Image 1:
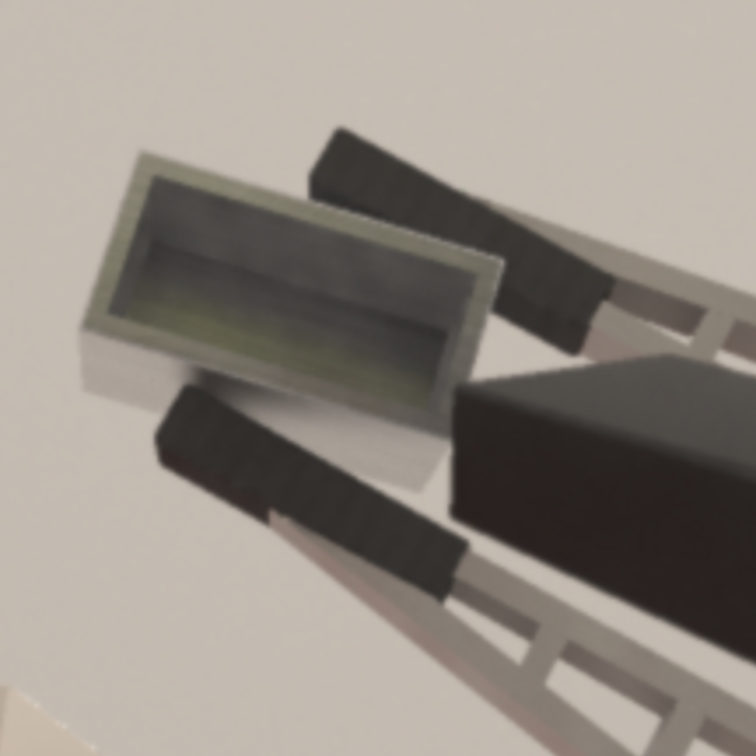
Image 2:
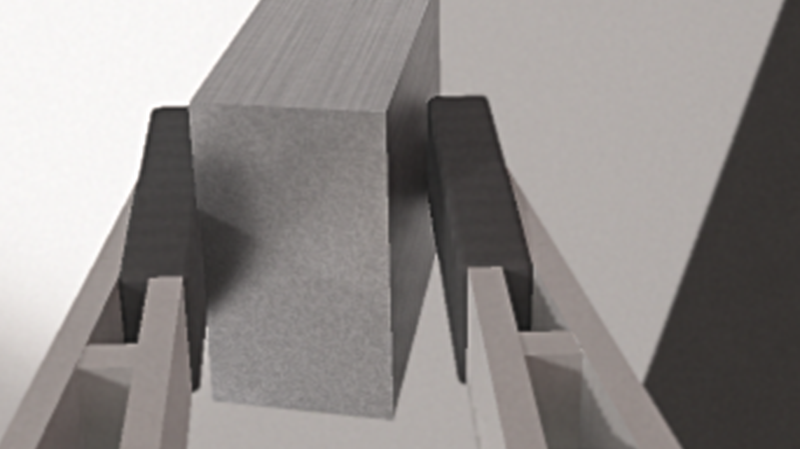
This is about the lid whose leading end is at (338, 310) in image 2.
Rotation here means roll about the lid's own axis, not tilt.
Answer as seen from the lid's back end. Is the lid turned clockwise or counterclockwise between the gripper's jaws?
clockwise
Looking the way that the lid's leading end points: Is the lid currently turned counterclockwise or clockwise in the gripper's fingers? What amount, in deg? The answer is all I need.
clockwise, 12.9°
